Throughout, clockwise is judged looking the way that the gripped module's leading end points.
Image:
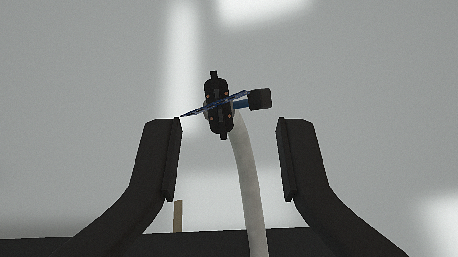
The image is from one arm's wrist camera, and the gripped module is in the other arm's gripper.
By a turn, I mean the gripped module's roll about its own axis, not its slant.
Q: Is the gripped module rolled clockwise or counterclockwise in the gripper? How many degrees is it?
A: Clockwise, 11.7°
